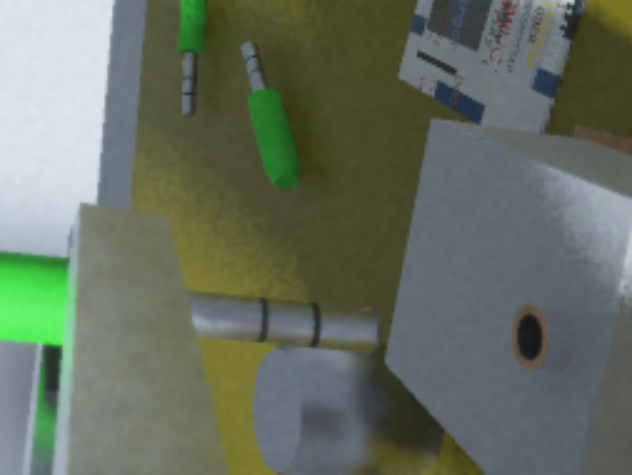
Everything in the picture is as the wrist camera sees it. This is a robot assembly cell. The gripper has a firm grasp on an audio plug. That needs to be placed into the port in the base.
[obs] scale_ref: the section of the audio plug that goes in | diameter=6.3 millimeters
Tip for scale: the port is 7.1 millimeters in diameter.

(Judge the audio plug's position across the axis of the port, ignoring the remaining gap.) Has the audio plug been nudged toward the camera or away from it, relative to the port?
Toward it
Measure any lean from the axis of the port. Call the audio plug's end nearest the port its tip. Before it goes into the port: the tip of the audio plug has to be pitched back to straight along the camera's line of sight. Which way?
Away from the lens
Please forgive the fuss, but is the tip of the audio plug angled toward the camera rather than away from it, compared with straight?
Yes
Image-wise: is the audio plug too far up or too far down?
Too far down
